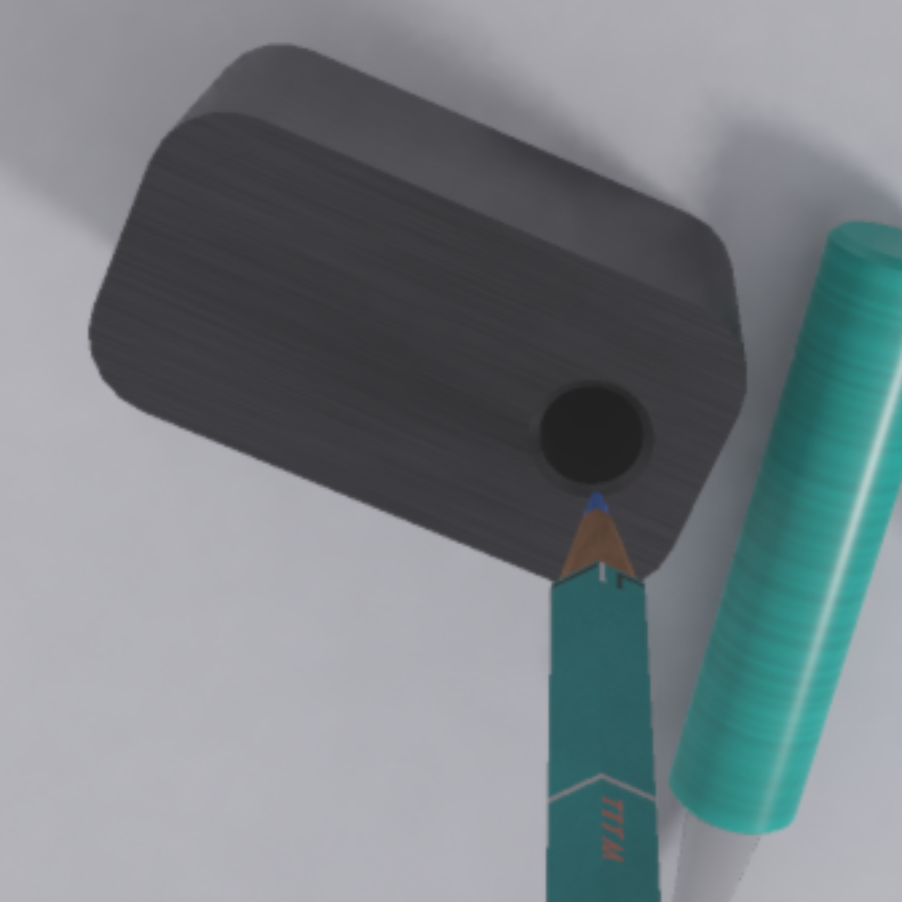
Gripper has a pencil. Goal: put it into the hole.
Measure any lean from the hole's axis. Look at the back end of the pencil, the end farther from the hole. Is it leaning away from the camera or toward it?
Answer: Away
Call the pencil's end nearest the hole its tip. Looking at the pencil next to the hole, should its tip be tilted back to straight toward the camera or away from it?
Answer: Its tip should be tilted back away from the camera.
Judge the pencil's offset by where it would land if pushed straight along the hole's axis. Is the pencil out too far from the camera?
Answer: Yes
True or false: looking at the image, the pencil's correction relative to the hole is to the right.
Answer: False
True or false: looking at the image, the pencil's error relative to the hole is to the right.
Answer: True
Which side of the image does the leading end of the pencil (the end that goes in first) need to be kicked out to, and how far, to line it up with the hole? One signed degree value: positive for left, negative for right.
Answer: -2°
